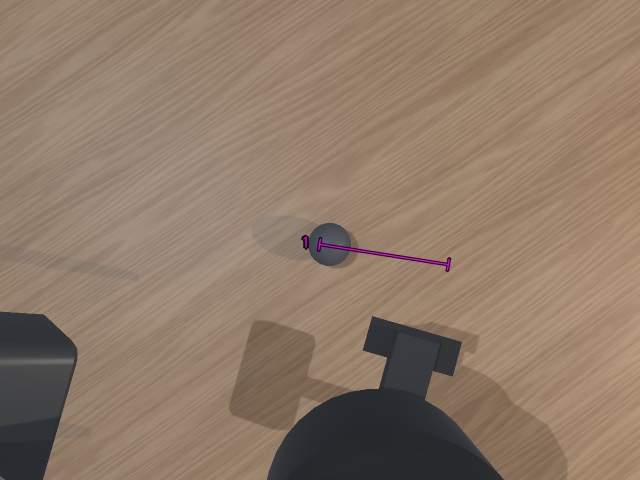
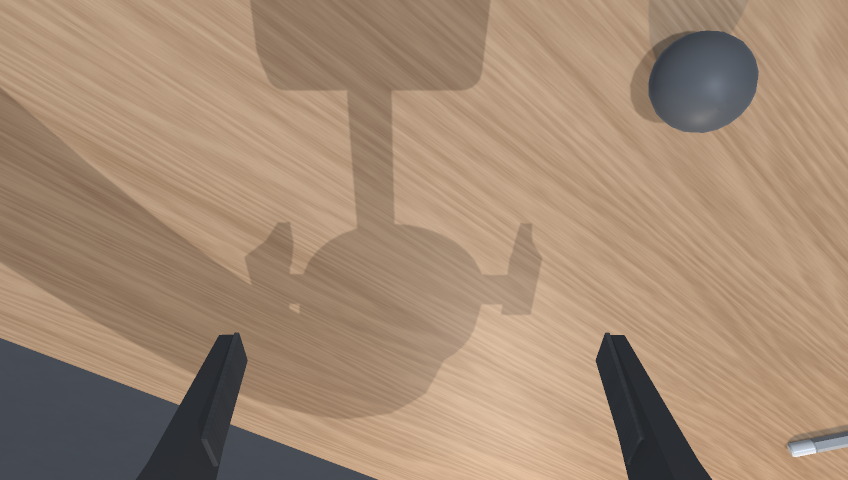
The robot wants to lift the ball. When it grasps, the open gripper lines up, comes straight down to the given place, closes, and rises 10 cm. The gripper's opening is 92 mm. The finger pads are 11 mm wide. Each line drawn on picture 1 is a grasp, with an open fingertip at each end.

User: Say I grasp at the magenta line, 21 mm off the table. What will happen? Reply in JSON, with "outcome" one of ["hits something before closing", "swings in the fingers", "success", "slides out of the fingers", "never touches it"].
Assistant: {"outcome": "hits something before closing"}
